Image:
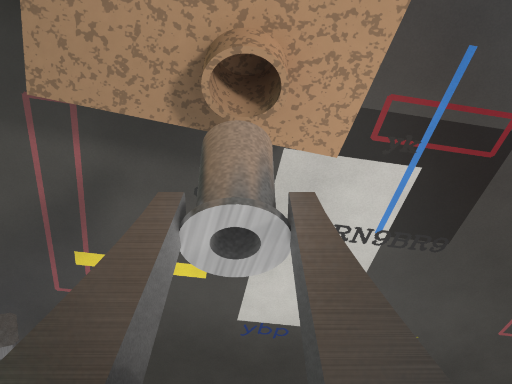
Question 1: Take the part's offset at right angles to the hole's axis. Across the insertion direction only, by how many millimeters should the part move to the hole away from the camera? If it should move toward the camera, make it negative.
-9.6 mm

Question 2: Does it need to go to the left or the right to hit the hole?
right

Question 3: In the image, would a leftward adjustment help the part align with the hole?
No

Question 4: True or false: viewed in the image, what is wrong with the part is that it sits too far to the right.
False

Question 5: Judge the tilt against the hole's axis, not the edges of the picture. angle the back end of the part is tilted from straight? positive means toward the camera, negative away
-2°

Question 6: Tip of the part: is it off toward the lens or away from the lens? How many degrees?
Toward the lens, 2°
